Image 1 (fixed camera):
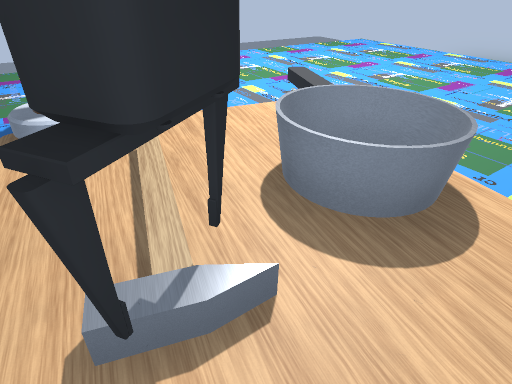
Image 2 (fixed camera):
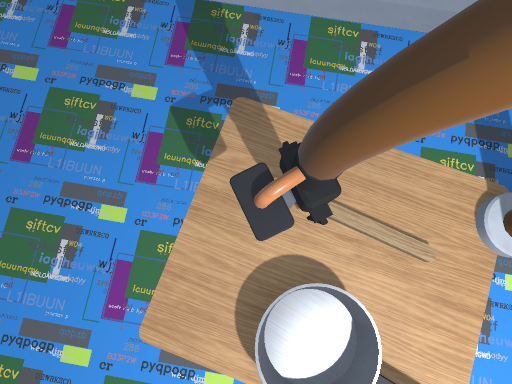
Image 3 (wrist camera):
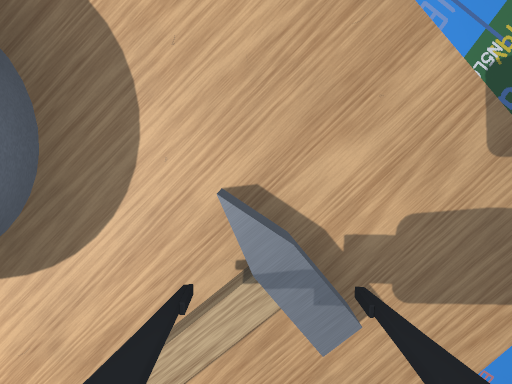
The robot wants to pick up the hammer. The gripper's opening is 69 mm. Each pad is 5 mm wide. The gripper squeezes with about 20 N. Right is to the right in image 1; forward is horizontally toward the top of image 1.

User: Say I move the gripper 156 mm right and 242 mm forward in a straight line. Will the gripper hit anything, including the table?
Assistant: Yes
